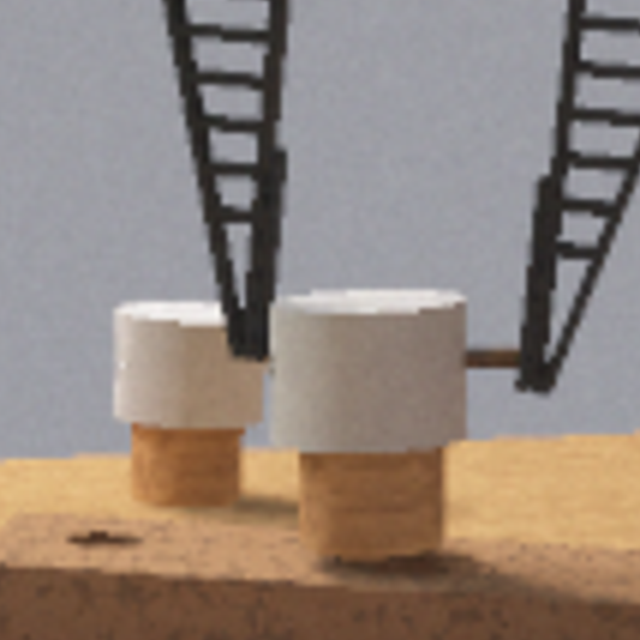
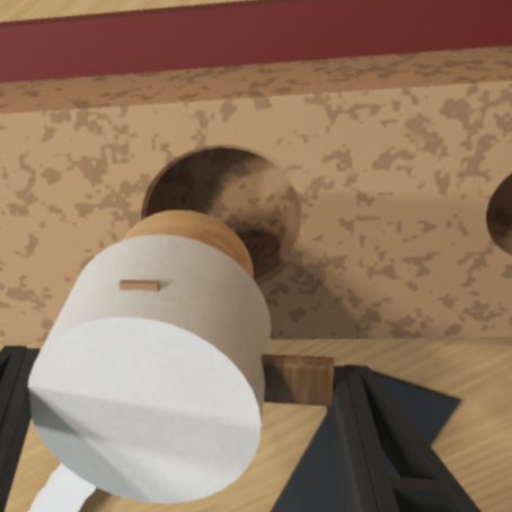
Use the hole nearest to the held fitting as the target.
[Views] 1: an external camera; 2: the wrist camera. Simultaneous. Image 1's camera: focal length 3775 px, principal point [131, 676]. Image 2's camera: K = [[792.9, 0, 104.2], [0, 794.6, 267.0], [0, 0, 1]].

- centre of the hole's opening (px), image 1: [416, 559]
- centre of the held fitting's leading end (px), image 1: [373, 544]
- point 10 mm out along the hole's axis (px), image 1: [419, 503]
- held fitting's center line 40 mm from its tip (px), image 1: [367, 315]
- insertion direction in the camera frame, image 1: [-0.04, 0.97, 0.22]
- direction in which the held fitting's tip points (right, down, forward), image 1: [0.04, 0.98, 0.21]
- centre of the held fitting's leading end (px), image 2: [184, 268]
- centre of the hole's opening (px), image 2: [222, 222]
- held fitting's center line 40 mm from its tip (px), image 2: [143, 405]
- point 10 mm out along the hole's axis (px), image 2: [220, 247]
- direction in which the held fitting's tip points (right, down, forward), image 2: [0.23, -0.50, 0.84]
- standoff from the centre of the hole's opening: 3.5 mm
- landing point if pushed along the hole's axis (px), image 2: [185, 259]
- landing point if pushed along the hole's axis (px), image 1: [372, 564]
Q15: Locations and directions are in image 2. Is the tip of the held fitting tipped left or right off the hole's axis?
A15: right
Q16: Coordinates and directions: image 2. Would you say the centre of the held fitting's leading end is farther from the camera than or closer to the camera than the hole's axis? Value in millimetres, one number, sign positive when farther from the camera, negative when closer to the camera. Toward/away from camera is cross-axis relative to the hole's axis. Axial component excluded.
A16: 8.7
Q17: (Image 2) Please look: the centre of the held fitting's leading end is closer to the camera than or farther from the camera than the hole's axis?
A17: farther
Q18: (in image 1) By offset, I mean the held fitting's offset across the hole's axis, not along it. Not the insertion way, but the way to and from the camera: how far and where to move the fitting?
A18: 7.4 mm farther from the camera
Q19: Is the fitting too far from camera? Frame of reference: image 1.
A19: No
